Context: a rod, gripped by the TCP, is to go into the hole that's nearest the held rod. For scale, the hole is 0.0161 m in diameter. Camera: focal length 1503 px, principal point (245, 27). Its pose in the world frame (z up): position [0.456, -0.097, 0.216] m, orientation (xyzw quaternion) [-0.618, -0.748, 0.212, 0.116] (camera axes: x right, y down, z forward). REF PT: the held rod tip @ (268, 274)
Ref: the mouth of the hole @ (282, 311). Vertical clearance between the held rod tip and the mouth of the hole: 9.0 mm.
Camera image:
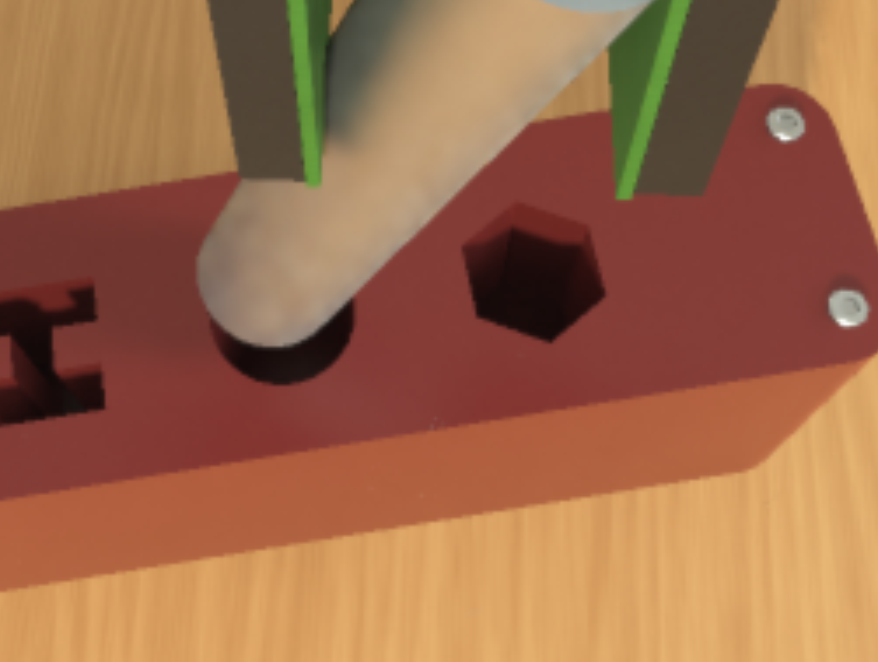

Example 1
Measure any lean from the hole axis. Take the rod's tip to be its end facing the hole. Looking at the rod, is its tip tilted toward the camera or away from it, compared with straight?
away
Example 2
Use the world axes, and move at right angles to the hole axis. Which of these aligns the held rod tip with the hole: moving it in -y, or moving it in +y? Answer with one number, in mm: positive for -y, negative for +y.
-1
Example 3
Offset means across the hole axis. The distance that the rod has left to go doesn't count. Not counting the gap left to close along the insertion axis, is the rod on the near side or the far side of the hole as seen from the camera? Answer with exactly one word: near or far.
far
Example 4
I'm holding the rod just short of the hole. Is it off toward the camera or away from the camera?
It's off away from the camera.
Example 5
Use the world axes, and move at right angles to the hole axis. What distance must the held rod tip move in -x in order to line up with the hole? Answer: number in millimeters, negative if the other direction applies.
-1
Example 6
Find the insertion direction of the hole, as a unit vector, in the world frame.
[0.00, 0.00, -1.00]
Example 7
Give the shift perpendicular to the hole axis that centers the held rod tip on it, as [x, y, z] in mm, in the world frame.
[1.1, 1.0, 0.0]
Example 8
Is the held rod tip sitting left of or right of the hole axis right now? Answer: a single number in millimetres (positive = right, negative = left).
-1
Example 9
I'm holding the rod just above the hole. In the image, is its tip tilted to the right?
No
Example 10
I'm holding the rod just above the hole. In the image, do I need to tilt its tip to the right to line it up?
Yes
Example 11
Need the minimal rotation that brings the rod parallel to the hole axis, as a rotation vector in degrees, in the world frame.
[17, 2, 0]
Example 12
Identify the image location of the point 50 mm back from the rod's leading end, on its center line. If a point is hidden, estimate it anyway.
(418, 86)
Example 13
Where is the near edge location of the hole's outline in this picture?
(298, 383)
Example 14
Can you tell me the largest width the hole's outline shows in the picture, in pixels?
147 px
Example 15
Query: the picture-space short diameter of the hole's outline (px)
142 px
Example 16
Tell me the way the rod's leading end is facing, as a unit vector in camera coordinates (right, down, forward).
[-0.21, 0.43, 0.88]
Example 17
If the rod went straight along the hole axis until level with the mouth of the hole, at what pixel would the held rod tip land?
(274, 300)
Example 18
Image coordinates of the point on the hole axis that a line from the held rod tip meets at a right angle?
(276, 286)
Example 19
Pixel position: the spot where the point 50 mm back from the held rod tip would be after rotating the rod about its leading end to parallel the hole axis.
(219, 62)
